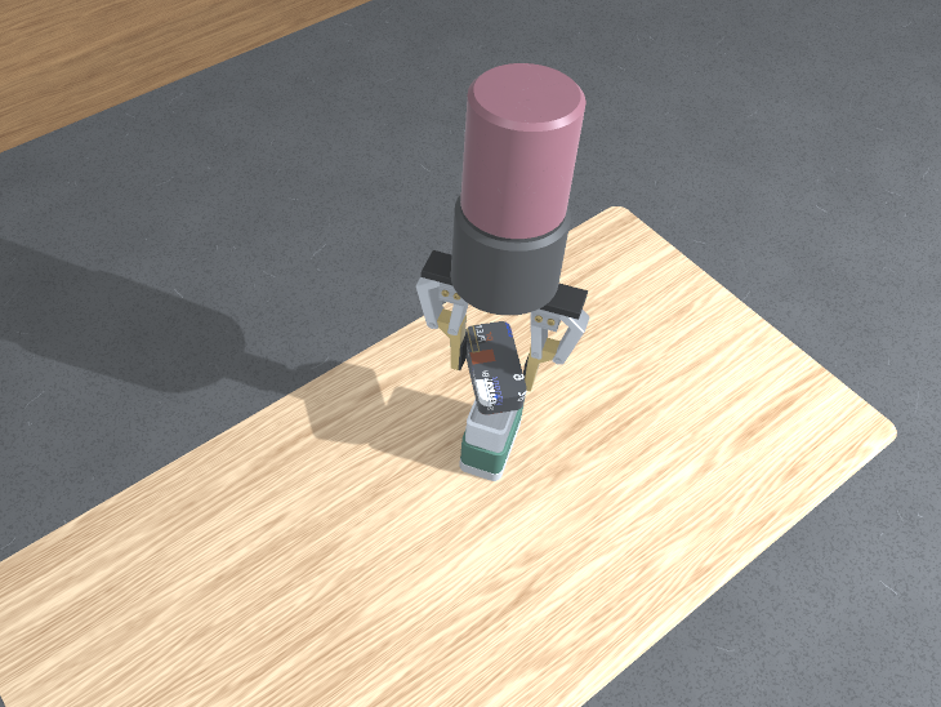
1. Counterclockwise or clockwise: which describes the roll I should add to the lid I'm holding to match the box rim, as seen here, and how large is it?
Clockwise, 30°.
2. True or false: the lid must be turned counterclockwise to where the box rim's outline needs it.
False
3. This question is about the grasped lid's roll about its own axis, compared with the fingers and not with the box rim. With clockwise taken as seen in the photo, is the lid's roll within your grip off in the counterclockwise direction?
Yes
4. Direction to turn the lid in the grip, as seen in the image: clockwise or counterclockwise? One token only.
clockwise
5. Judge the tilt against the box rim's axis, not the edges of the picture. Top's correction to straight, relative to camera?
6° away from the camera.
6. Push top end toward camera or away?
away
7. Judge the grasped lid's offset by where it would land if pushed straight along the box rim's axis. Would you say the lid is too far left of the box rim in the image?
Yes
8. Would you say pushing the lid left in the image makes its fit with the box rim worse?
Yes
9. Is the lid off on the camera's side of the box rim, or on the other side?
the other side
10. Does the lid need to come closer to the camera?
Yes.
